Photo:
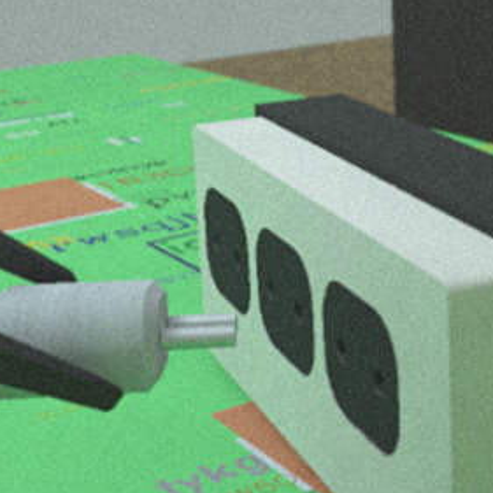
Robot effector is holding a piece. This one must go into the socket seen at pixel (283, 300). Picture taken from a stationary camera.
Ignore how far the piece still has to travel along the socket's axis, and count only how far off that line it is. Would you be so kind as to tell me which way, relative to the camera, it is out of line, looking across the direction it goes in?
Toward the camera

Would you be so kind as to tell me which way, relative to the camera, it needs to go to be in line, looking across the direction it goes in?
Away from the camera

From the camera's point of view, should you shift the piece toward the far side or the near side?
The far side

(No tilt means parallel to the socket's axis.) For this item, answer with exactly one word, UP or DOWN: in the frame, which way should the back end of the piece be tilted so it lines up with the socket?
DOWN

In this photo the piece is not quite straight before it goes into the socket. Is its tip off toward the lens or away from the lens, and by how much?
Toward the lens, 17°

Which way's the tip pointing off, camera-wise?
Toward the camera.

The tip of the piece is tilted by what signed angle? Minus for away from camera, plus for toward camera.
+17°

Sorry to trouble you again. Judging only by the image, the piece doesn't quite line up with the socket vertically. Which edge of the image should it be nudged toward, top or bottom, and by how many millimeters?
Top, 4 mm

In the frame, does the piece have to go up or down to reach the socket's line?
It has to go up in the frame.
